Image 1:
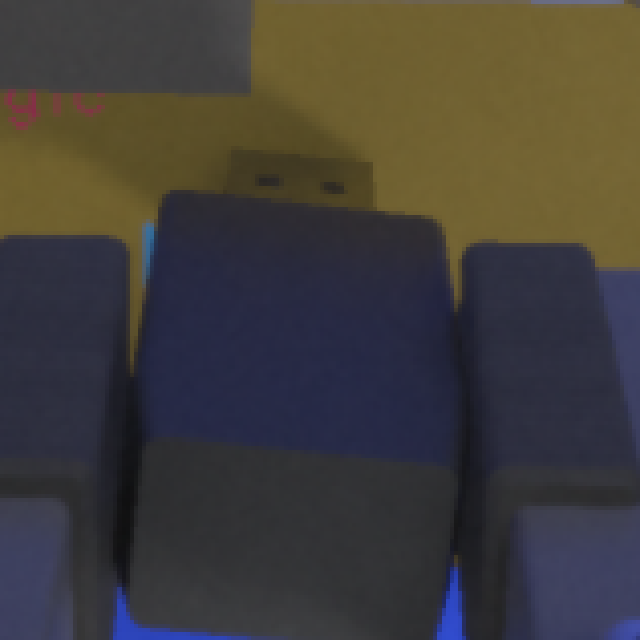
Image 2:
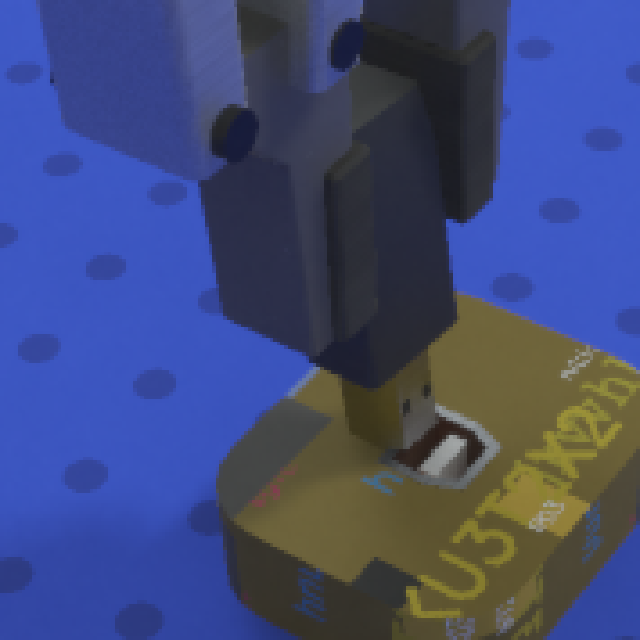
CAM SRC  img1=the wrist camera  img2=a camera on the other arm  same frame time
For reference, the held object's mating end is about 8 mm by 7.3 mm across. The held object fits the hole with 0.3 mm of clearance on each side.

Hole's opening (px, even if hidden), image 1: [295, 304]
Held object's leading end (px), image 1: [294, 214]
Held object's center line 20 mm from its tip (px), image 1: [292, 345]
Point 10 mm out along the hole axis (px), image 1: [294, 390]
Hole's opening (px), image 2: [443, 450]
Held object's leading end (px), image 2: [397, 426]
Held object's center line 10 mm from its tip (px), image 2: [386, 357]
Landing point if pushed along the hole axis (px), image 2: [397, 429]
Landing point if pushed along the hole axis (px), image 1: [294, 210]

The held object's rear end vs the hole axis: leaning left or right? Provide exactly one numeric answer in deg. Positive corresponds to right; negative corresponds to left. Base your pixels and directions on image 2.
-6

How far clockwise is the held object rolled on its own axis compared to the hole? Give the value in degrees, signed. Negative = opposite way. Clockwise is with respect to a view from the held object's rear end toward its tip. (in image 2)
6

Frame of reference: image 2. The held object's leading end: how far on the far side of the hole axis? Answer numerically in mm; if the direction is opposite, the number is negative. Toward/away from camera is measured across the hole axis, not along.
3

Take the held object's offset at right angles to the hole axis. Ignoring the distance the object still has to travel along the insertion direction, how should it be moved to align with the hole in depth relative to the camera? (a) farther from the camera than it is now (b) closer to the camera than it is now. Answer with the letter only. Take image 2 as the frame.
b

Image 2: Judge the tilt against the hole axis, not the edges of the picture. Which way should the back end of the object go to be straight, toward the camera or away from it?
Toward the camera, by 4°.

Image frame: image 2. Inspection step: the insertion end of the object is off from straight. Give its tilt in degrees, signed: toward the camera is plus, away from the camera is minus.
4°
